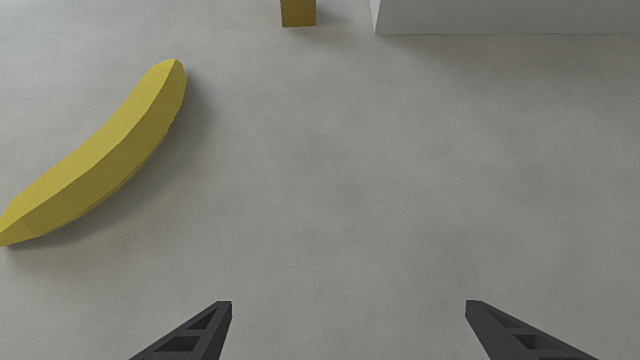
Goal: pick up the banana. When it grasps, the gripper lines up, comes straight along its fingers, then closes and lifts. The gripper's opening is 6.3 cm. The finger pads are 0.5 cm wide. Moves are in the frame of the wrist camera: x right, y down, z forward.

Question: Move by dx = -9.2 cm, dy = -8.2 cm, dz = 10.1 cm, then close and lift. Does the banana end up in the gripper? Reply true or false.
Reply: true
